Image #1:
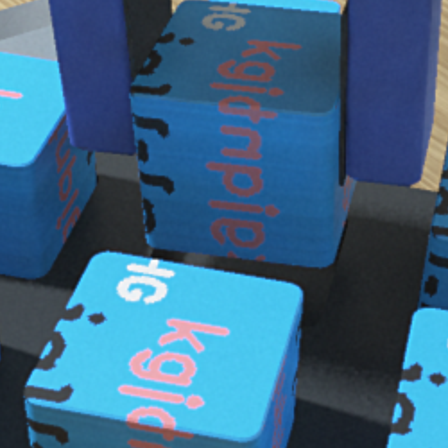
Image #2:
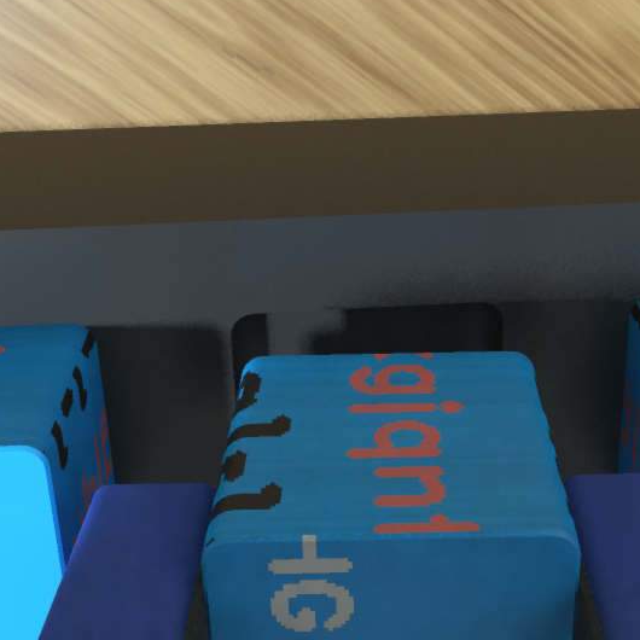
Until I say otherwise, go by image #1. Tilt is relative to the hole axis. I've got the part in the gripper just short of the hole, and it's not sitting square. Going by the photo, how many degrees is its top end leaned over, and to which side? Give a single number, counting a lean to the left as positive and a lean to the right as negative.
4°
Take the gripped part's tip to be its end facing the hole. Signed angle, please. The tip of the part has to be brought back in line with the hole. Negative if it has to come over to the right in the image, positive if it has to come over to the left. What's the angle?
4°
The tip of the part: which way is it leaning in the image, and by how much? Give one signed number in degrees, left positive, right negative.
-4°
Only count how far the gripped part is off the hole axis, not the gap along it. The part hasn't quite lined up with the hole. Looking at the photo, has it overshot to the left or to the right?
It has overshot to the right.
